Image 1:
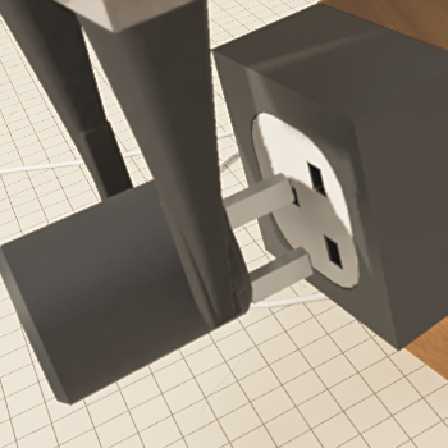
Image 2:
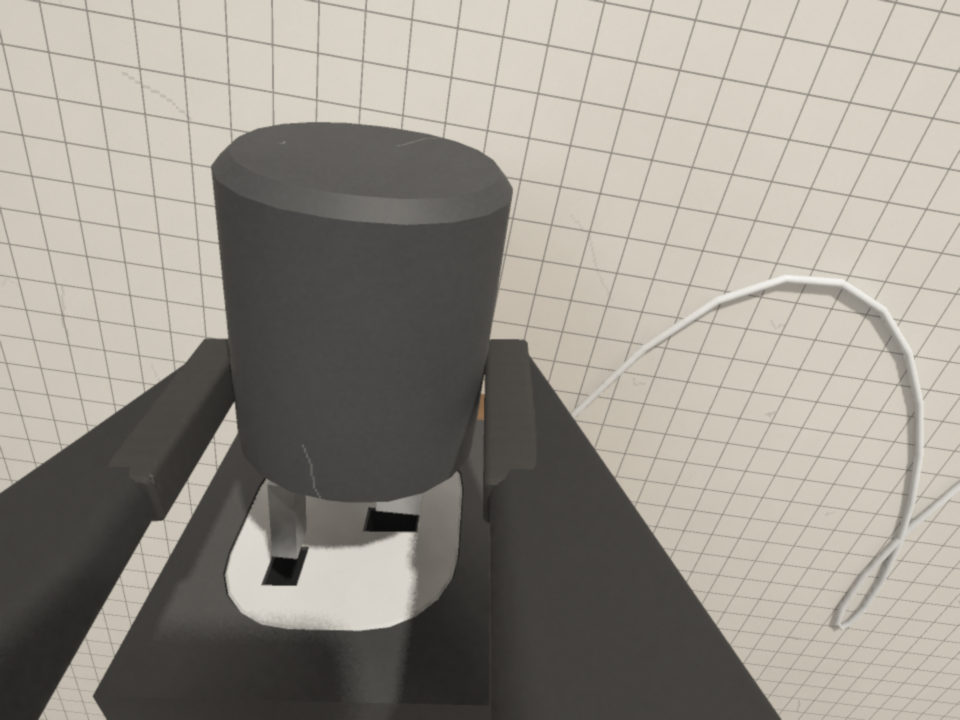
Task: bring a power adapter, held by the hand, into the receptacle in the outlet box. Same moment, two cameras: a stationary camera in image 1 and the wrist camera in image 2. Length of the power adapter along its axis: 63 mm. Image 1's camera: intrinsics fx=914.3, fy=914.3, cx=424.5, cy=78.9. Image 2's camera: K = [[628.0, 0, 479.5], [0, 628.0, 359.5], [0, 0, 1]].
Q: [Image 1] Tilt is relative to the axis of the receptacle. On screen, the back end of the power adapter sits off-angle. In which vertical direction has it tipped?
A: Up
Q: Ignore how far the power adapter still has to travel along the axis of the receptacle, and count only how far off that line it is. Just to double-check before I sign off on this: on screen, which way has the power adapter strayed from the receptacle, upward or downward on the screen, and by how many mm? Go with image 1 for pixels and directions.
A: Upward, 2 mm
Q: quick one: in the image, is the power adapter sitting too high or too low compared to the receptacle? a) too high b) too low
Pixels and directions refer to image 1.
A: a
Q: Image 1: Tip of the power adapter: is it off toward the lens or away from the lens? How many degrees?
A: Toward the lens, 6°
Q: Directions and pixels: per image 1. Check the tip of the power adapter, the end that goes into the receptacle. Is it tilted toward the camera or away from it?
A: Toward the camera
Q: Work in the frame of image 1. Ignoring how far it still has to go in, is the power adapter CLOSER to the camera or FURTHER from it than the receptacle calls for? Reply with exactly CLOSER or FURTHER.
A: FURTHER
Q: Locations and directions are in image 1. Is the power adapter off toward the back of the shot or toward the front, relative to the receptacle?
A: Toward the back
